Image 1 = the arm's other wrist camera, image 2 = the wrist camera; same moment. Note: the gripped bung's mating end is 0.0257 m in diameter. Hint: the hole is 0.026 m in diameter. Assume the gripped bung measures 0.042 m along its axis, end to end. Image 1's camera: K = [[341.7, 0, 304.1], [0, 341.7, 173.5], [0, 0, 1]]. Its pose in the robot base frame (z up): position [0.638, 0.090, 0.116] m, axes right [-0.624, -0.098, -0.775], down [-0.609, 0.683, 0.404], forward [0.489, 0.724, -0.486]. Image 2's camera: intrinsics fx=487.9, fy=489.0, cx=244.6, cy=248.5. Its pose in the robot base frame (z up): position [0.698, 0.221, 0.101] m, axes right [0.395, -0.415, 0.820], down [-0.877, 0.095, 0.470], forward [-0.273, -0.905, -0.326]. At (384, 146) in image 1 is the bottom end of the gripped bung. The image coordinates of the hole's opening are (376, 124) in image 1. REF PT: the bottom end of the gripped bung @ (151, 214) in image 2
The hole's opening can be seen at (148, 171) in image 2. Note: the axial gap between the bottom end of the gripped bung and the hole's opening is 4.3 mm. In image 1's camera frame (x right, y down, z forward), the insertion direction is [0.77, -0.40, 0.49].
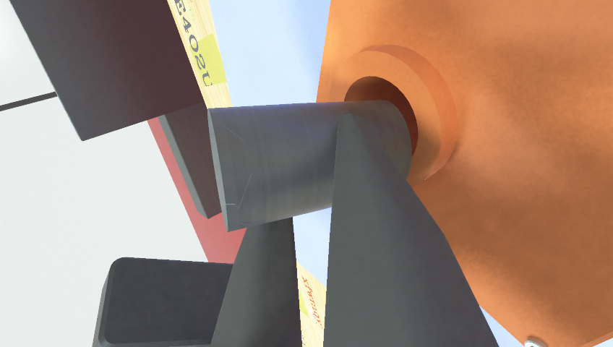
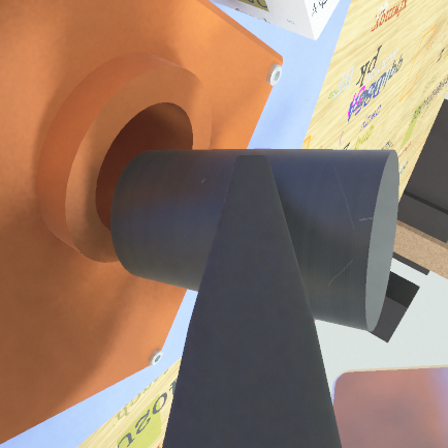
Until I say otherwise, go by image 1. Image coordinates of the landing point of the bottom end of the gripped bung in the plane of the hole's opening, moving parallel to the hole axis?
(395, 140)

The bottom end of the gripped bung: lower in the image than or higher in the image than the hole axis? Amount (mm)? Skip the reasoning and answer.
lower, 6.0 mm

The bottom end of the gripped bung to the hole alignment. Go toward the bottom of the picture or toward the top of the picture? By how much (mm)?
up, 6.0 mm

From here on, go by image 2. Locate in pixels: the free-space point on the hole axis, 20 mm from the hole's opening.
(237, 220)

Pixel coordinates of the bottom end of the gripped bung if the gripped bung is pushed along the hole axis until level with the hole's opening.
(134, 204)

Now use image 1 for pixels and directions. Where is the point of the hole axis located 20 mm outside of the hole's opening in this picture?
(321, 152)

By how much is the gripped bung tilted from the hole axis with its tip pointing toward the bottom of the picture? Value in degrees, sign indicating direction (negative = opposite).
18

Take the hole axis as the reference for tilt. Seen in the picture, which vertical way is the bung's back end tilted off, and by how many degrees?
Up, 18°

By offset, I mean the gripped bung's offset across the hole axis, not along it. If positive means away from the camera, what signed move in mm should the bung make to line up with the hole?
+3.2 mm

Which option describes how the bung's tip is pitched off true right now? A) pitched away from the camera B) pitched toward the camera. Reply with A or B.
B

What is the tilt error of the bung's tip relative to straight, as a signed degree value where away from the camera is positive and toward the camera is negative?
-11°

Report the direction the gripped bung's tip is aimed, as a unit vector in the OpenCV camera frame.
[0.95, -0.15, 0.29]

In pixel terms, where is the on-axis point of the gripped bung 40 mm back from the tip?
(225, 169)

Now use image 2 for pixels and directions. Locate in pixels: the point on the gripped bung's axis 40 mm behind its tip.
(372, 240)
